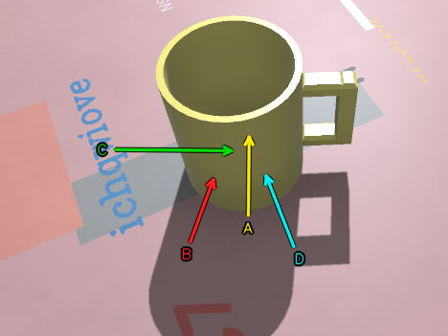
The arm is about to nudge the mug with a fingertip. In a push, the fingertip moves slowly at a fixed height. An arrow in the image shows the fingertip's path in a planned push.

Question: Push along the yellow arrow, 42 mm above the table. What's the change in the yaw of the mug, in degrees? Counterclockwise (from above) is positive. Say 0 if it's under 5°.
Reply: 0
